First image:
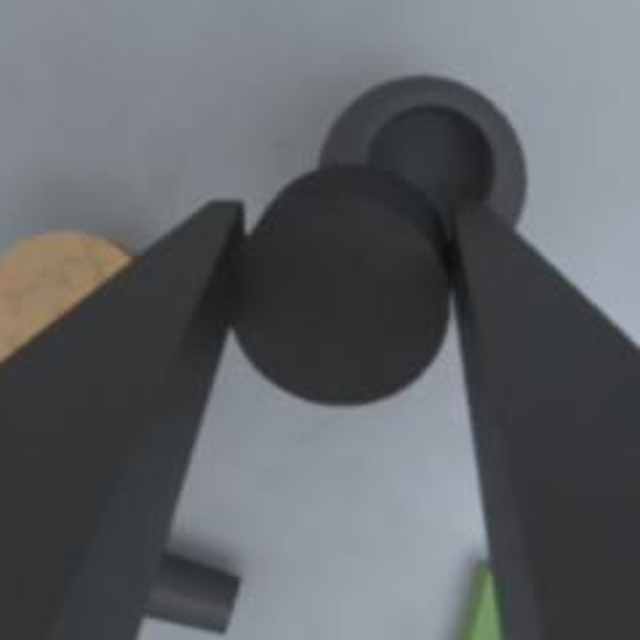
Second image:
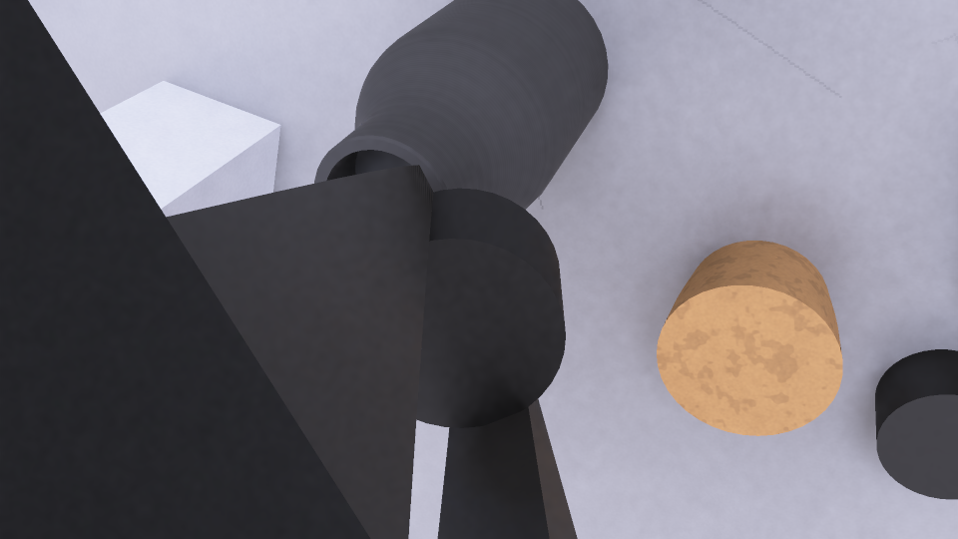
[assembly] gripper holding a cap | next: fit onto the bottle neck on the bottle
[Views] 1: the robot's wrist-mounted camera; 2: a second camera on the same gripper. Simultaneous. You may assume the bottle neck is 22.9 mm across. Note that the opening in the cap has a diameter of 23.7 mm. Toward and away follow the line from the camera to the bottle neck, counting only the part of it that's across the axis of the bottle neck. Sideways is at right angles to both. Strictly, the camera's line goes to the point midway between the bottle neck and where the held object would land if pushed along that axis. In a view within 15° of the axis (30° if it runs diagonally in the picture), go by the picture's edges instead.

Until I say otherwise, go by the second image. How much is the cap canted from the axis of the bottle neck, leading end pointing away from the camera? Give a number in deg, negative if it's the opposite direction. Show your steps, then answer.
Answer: Leading end at [463, 277]
10 mm back along its center line: [459, 312]
If it were straight, that would be at [437, 314]
The difference has a component of 14.0 px towards the camera
At about 6.1 px/mm, that's 14.0 / 6.1 = 2.3 mm
Its tail end leans asin(2.3 / 10) = 13° that way, so its leading end points away from the camera
=> 13
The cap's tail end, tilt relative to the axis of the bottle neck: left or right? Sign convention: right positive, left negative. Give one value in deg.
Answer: 11
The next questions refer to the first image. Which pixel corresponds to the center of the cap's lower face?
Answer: [352, 259]
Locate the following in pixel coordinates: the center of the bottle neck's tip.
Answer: [430, 169]
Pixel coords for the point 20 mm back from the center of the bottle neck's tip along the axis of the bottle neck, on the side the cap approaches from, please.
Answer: [438, 160]
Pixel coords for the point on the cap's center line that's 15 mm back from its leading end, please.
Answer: [339, 299]
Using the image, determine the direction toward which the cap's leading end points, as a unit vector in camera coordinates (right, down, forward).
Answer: [0.07, -0.28, 0.96]
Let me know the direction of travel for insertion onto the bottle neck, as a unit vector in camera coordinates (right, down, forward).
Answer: [0.00, 0.01, 1.00]
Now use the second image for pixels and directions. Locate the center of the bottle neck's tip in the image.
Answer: [381, 208]
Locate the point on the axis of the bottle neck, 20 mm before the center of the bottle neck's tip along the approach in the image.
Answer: [319, 272]
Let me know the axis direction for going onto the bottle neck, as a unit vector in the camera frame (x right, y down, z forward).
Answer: [0.32, -0.47, 0.82]
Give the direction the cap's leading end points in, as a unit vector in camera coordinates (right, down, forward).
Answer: [0.04, -0.44, 0.90]
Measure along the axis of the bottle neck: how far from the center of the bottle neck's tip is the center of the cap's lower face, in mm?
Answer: 9.0 mm
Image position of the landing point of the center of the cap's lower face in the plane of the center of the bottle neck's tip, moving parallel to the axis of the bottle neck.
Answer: [484, 248]
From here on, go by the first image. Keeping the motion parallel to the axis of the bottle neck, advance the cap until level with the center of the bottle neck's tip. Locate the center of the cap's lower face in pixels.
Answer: [354, 257]
